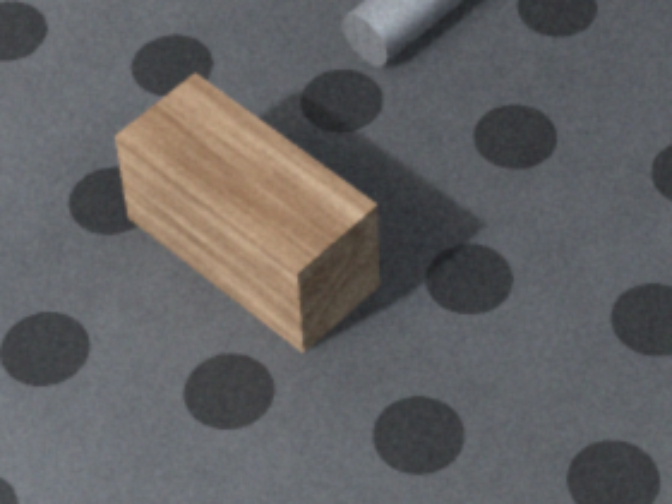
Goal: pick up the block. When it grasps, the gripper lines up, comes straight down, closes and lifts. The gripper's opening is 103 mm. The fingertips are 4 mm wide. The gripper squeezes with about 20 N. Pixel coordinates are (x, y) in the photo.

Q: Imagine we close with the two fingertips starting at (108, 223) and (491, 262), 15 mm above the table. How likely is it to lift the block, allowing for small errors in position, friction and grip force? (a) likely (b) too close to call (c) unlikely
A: b
